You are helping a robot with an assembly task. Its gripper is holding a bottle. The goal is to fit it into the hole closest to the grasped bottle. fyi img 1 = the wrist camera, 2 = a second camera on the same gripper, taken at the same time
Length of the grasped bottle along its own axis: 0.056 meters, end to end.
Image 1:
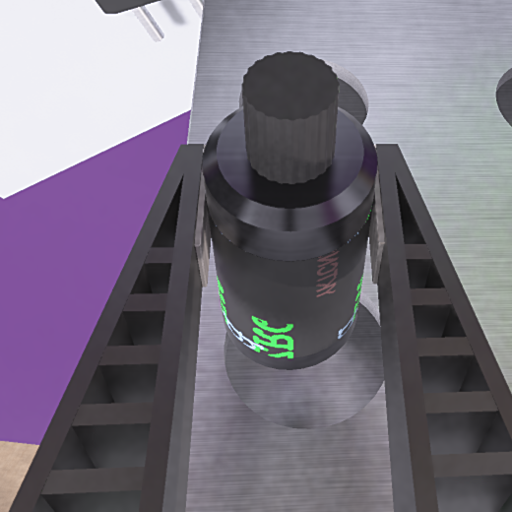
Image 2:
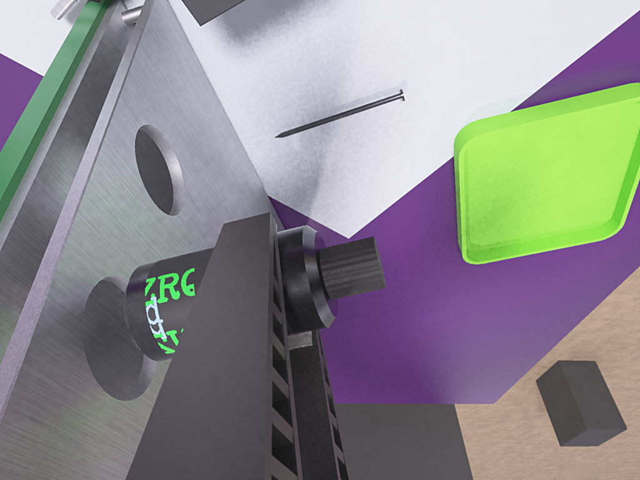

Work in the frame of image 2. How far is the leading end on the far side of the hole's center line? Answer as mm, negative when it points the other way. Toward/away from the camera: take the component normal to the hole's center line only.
-0.8
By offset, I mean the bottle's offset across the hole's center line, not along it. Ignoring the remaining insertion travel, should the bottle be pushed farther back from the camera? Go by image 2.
Yes.
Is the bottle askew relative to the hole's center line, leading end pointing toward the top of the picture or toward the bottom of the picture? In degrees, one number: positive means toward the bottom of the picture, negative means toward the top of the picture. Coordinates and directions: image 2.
0
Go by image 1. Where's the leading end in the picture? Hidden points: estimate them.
[290, 311]
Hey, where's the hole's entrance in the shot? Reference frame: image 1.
[308, 345]
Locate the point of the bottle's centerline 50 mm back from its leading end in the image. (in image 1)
[290, 119]
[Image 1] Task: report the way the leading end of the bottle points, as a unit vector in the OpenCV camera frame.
[-0.07, 0.66, 0.75]
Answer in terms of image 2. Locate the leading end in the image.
[147, 313]
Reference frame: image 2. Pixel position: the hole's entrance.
[124, 336]
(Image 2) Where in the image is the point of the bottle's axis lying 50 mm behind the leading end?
[352, 268]
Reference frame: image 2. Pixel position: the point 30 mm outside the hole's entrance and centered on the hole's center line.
[240, 311]
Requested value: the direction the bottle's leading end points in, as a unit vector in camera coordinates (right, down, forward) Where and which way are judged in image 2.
[-0.96, 0.23, 0.17]
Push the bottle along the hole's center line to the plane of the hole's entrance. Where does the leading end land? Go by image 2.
[119, 319]
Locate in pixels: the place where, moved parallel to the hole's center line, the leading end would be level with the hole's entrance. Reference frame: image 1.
[290, 331]
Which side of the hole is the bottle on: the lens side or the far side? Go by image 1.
the far side
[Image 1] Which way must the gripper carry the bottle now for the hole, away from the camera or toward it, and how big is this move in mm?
Toward the camera, 2.8 mm.
